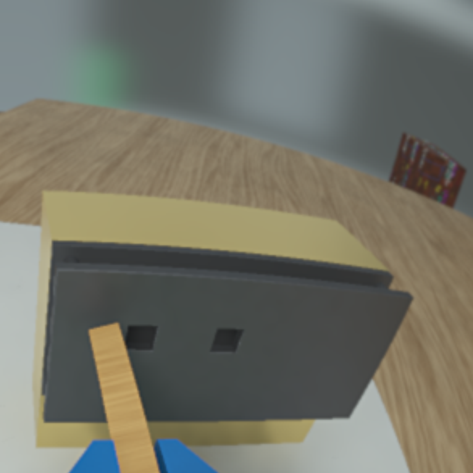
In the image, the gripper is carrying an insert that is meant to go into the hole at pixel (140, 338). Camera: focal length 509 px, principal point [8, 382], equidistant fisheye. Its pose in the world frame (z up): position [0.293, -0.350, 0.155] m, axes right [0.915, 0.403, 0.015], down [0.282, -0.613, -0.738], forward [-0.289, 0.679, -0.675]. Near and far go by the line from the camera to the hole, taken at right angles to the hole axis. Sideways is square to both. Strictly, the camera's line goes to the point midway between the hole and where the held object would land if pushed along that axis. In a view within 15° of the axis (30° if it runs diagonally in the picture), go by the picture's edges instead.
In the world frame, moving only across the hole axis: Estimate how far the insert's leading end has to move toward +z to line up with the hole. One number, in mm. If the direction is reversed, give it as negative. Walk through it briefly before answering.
Move to the right ≈ 9.4 mm, along [0.85, 0.38, 0.37]
Move further from the camera ≈ 9.0 mm, along [0.34, 0.15, -0.93]
z: 9.4 × 0.37 + 9.0 × -0.93 = -4.9 mm
Final answer: -4.9

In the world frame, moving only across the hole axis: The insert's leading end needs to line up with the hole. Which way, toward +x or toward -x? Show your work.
Move to the right ≈ 9.4 mm, along [0.85, 0.38, 0.37]
Move further from the camera ≈ 9.0 mm, along [0.34, 0.15, -0.93]
x: 9.4 × 0.85 + 9.0 × 0.34 = 11.0 mm
Final answer: +x

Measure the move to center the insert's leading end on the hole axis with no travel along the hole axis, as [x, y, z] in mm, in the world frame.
[11.0, 4.9, -4.8]

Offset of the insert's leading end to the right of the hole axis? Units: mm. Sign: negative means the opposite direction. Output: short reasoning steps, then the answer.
Tip at [105, 337], hole at [140, 338]
Gap along the axis ≈ 6.1 mm
Pushed straight in, it lands at [102, 323]
Its miss has a component of 32.7 px to the left
Scale that way ≈ 3.49 px/mm
Offset = 32.7 / 3.49 = 9.4 mm
Final answer: -9.4

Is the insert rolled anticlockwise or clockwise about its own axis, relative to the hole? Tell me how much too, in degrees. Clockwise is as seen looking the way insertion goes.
Anticlockwise, 18°

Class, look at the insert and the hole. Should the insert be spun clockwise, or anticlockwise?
clockwise

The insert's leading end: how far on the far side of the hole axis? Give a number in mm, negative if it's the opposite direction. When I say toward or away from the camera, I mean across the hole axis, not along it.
-9.0

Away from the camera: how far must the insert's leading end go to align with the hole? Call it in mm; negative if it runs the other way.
9.0

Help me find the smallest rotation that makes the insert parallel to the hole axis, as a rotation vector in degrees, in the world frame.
[1, 0, 0]

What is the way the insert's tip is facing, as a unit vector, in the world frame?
[-0.41, 0.91, -0.01]

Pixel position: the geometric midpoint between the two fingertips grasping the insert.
[132, 447]

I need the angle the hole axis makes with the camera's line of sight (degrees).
40°

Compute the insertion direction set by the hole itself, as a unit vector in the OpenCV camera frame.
[0.00, -0.67, 0.74]

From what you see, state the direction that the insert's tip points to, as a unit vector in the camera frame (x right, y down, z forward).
[0.00, -0.67, 0.75]

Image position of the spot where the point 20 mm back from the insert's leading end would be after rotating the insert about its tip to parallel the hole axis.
[117, 387]

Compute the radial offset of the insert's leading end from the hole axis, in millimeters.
13.0 mm
